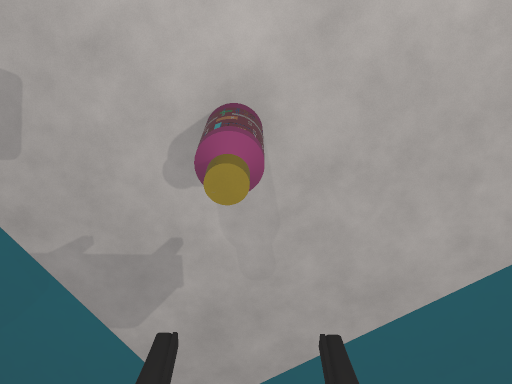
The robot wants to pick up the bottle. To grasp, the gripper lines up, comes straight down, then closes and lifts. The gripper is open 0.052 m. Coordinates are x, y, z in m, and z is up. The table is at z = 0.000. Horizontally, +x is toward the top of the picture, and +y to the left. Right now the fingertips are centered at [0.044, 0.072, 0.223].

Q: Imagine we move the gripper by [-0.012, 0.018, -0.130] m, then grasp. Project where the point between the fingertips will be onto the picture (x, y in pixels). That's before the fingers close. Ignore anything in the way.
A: [224, 206]

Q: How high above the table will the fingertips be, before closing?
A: 0.093 m

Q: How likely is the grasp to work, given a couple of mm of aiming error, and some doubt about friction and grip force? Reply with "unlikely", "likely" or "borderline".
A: unlikely

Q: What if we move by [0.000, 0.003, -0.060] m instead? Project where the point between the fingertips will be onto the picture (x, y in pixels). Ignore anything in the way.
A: [244, 249]

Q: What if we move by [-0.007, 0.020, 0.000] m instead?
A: [196, 352]

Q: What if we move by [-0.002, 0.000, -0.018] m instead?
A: [249, 310]

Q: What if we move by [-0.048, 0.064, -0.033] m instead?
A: [119, 364]

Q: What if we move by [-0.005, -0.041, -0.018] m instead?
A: [348, 316]
